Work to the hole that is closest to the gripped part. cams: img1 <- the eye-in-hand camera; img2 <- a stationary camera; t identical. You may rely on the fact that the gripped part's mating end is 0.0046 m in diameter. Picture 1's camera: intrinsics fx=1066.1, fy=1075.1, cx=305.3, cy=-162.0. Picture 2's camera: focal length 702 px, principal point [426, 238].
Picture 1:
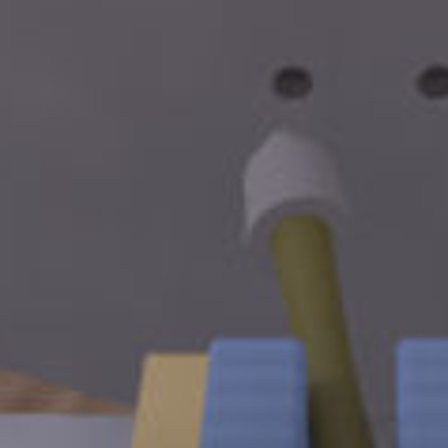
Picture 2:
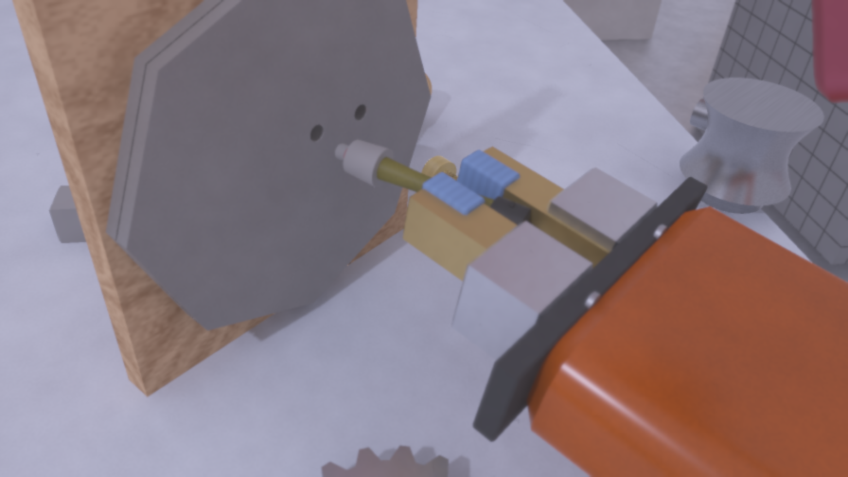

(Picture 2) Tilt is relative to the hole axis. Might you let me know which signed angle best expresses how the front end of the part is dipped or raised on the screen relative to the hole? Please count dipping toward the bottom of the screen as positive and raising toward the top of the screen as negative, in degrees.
+5°
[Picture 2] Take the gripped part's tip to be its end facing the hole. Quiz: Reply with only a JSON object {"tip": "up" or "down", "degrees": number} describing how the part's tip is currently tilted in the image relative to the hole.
{"tip": "down", "degrees": 5}
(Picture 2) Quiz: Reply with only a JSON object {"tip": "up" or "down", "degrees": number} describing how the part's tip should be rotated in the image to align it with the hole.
{"tip": "up", "degrees": 5}
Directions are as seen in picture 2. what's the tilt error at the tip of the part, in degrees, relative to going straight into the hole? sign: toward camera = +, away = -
+9°
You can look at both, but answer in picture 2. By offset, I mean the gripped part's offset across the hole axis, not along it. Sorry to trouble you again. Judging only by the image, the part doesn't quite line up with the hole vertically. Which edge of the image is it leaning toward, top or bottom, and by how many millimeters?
Bottom, 2 mm
